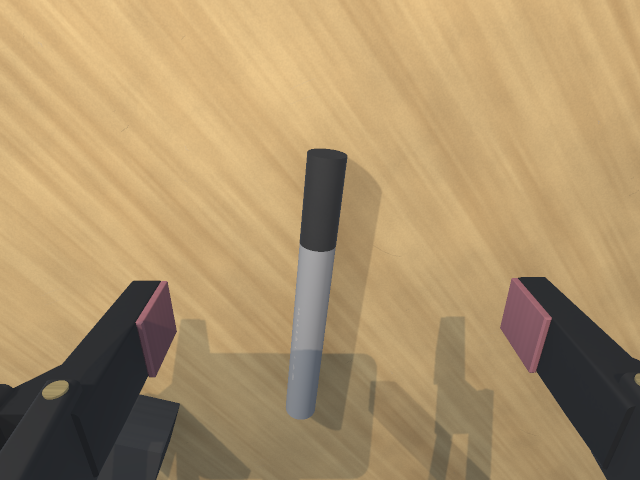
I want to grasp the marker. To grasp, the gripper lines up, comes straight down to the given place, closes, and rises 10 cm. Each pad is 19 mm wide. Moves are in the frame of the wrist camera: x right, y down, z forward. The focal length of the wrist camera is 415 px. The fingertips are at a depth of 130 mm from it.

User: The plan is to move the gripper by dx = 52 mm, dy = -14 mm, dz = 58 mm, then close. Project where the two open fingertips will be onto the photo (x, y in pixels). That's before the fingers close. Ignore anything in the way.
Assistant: [332, 254] and [560, 252]

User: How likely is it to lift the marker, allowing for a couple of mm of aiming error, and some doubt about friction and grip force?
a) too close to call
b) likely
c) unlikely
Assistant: c
